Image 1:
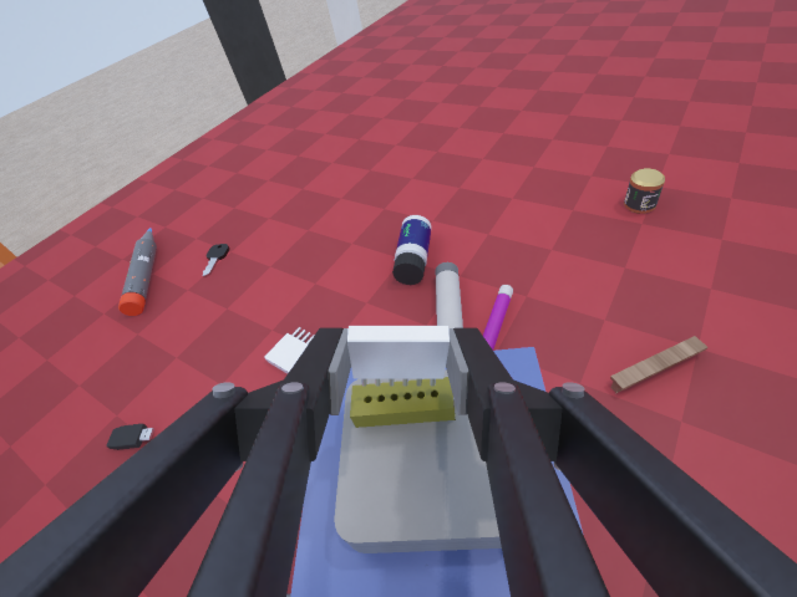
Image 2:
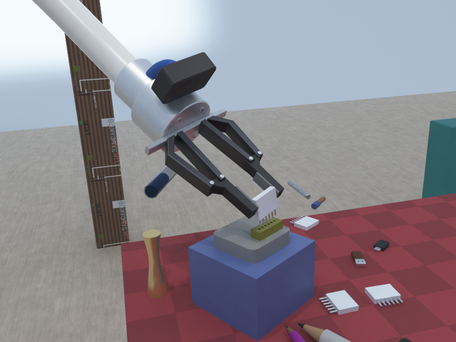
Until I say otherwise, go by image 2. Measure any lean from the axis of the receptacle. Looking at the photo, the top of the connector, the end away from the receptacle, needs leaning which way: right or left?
right
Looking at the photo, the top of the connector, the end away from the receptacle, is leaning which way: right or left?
left
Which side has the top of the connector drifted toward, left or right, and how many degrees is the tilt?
Left, 8.4°
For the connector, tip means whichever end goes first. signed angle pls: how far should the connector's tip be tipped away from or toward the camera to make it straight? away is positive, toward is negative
-5.5°
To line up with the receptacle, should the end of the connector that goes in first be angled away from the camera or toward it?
toward
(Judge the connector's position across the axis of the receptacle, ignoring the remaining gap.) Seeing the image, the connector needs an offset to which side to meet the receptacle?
The left
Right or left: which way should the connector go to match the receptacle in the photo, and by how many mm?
Left, 1.6 mm
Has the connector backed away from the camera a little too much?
No
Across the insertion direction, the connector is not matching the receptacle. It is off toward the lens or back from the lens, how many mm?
Toward the lens, 1.4 mm.
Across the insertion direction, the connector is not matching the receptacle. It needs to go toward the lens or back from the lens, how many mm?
Back from the lens, 1.4 mm.
